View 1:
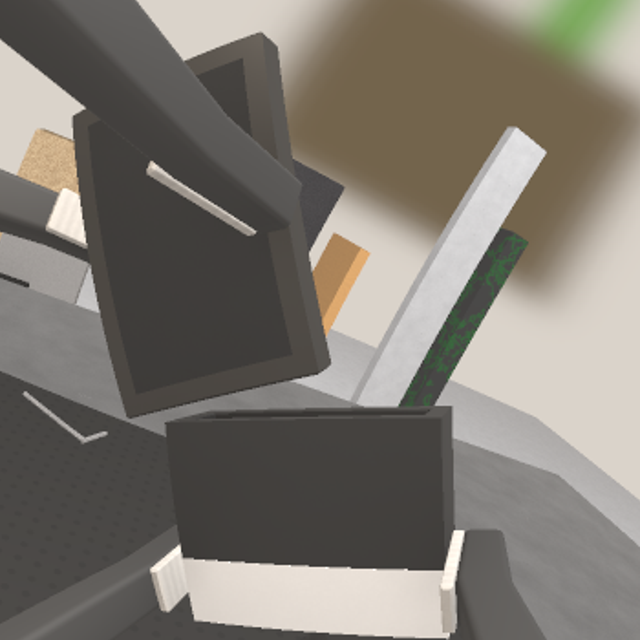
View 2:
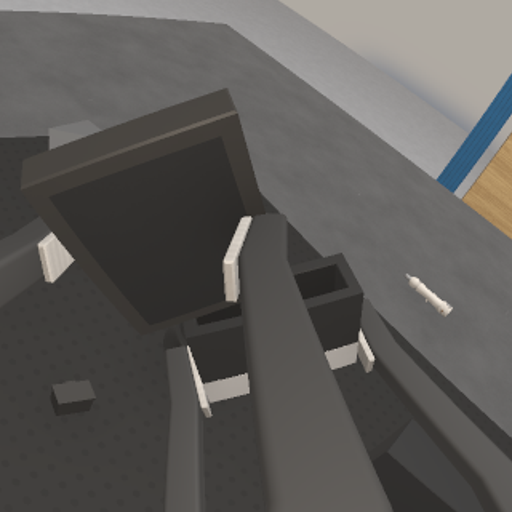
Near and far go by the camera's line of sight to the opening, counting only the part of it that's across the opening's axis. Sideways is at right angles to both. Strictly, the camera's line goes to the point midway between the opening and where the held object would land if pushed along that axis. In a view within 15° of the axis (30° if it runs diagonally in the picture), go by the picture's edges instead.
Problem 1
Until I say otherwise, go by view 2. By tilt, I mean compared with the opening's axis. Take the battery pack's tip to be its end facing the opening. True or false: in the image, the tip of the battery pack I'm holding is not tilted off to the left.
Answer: True
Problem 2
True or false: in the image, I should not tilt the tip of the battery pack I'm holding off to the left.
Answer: False
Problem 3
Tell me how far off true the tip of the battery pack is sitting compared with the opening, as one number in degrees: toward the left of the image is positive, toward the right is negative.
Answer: -8°
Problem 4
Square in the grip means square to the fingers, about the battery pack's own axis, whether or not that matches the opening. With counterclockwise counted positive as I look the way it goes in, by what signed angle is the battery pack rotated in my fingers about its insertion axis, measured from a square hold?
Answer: 23°
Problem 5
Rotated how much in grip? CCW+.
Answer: +23°
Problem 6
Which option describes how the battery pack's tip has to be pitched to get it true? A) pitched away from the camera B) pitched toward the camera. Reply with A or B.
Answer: B
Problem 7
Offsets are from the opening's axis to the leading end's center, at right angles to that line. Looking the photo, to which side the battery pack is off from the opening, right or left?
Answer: Left
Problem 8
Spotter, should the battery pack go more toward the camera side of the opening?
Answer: No
